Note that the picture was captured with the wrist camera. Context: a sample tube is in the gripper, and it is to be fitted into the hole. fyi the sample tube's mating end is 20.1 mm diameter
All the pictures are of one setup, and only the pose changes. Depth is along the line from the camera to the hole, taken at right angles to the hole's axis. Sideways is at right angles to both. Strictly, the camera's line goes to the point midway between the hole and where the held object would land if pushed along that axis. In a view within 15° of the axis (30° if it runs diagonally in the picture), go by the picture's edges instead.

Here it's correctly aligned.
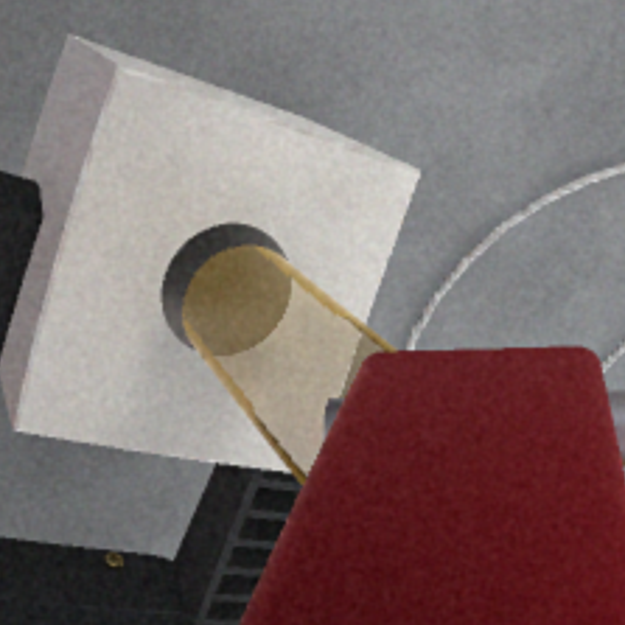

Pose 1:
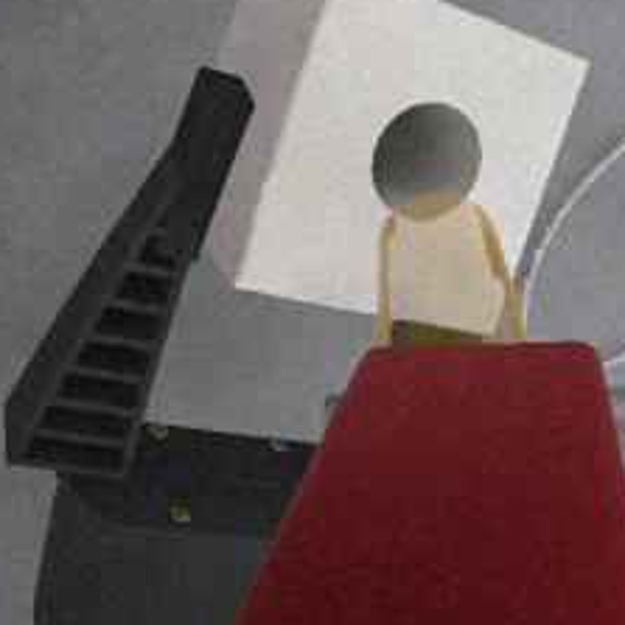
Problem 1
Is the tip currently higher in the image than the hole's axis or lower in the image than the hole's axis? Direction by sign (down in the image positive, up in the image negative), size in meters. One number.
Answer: 0.0119
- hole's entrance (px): [428, 162]

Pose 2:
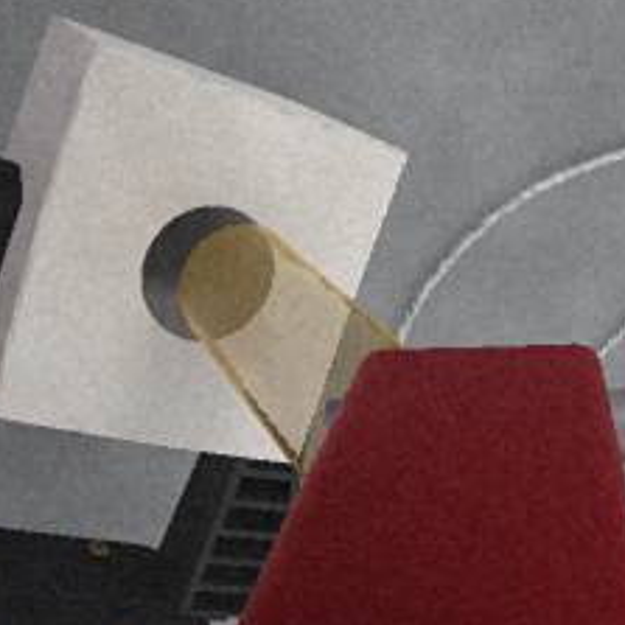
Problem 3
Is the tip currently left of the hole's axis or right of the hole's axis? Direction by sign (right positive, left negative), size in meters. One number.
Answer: 0.0029
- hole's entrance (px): [208, 274]

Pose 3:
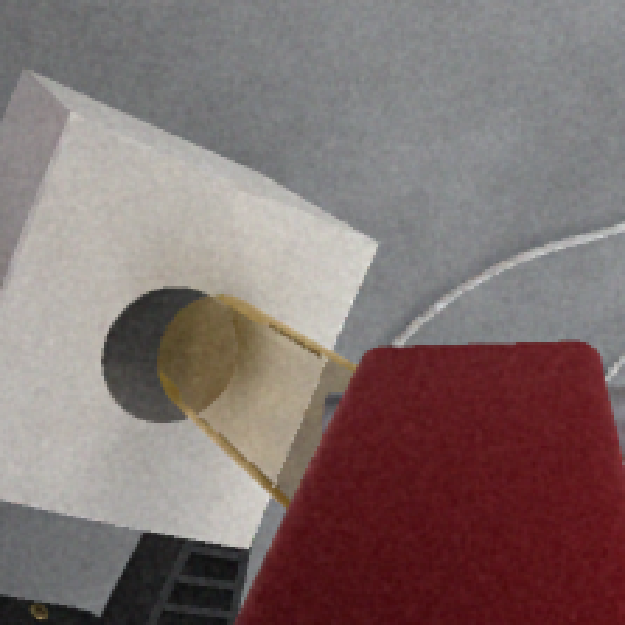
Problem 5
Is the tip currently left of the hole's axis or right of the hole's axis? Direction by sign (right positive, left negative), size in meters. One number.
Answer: 0.0068
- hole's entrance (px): [170, 356]

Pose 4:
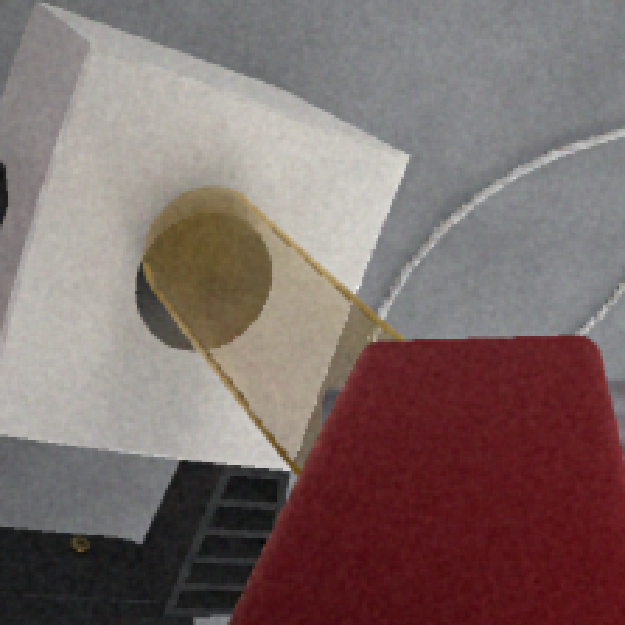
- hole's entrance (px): [205, 283]

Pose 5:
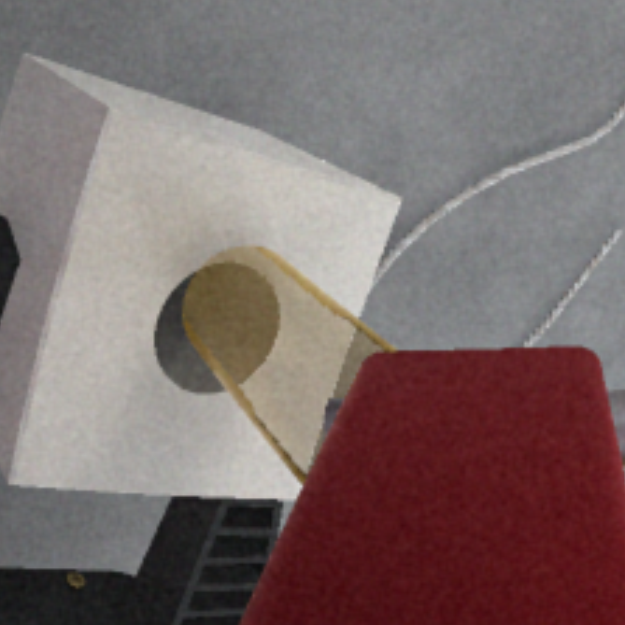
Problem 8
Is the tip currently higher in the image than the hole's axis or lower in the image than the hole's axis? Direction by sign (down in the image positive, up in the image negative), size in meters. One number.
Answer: -0.0054
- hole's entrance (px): [218, 329]

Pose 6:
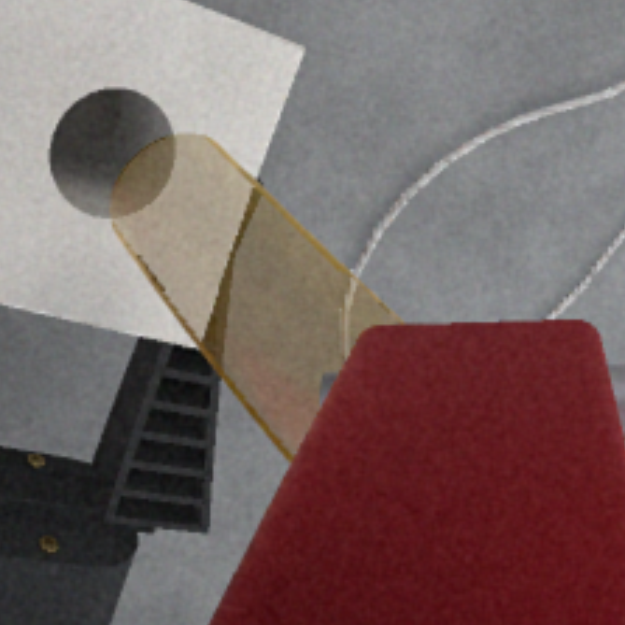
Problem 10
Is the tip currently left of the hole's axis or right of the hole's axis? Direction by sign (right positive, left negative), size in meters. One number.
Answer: 0.0031
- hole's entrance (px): [113, 153]

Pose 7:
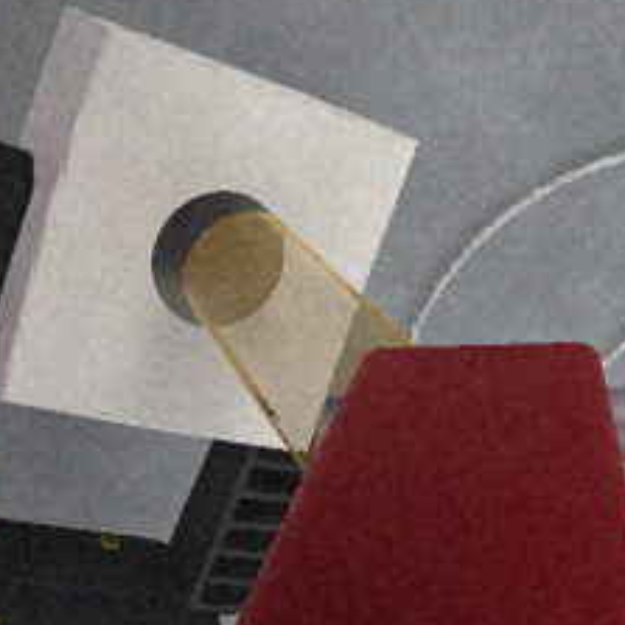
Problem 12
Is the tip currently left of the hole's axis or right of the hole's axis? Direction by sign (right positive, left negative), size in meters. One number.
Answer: 0.0019
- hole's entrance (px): [219, 260]
